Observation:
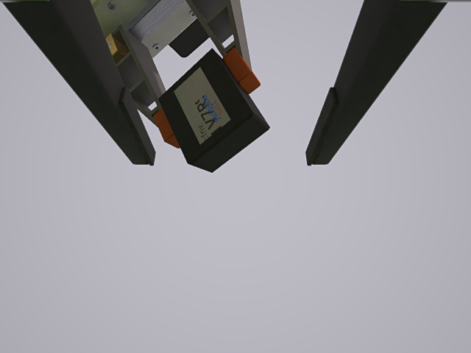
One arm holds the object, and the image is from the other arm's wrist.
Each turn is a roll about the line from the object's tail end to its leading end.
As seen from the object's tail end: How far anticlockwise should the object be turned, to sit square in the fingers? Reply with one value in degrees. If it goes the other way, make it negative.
+3
